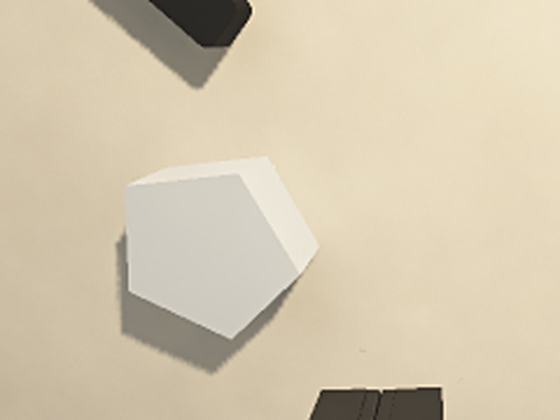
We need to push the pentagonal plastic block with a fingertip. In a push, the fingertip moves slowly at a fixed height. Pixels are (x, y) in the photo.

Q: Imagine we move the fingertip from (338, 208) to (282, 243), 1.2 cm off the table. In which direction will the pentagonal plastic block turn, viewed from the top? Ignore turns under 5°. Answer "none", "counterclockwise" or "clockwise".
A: clockwise
